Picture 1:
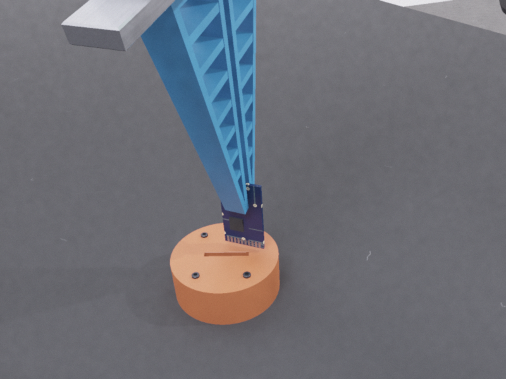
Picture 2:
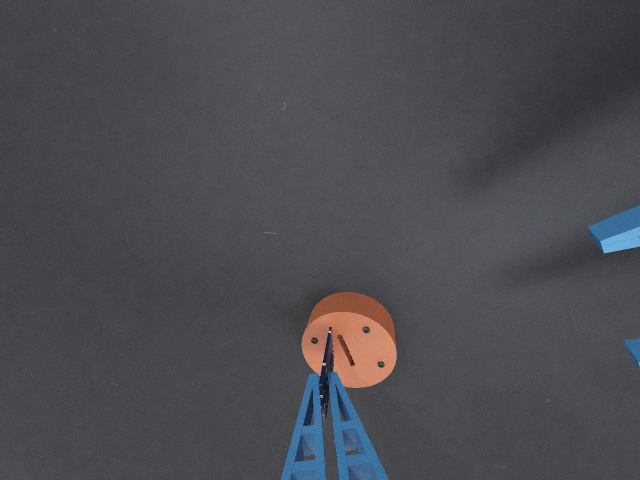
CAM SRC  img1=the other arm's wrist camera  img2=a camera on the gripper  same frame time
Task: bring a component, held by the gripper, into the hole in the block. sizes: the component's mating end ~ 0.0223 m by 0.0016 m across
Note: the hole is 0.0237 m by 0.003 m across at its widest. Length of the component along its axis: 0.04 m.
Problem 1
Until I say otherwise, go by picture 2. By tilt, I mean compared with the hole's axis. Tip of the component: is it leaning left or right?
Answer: Left.

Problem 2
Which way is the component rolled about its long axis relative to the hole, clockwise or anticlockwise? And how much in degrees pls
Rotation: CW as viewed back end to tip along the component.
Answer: 19° clockwise

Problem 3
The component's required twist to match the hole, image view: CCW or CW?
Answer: CCW

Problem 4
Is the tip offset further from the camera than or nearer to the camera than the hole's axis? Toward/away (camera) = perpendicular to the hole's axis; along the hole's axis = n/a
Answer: nearer

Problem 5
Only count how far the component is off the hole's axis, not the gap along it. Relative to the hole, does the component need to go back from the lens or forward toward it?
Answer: Back from the lens, 5.9 mm.

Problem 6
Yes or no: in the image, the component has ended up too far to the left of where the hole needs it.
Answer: Yes

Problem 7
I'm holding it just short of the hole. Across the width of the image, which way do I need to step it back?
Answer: To the right.
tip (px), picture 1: (244, 244)
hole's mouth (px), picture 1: (226, 253)
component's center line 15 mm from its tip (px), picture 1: (242, 222)
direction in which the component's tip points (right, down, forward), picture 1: [0.06, 0.82, 0.57]
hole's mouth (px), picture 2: (346, 350)
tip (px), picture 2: (331, 342)
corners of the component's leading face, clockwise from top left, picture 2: (329, 326), (331, 326), (334, 357), (331, 357)
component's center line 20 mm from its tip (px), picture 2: (327, 369)
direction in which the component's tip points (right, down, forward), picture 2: [0.15, -0.33, 0.93]
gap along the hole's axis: 2.4 mm
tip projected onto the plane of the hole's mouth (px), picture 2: (332, 339)
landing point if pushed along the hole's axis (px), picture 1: (245, 247)
